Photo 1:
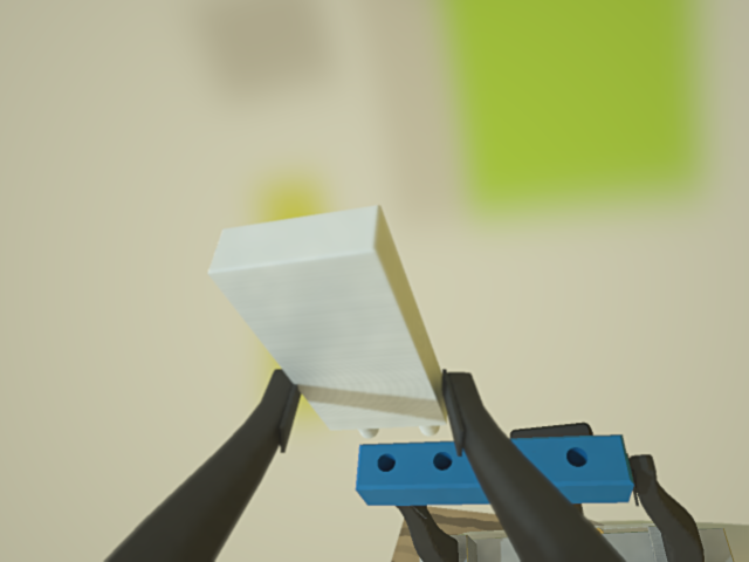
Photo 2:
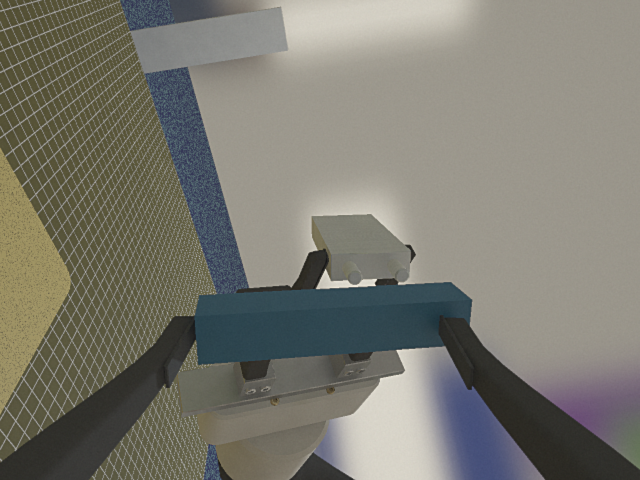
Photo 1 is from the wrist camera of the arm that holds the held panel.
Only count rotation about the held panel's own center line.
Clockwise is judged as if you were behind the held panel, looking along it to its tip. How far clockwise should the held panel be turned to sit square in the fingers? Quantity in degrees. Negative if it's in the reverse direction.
-4
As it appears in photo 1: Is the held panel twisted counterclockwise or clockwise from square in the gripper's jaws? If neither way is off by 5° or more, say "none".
none
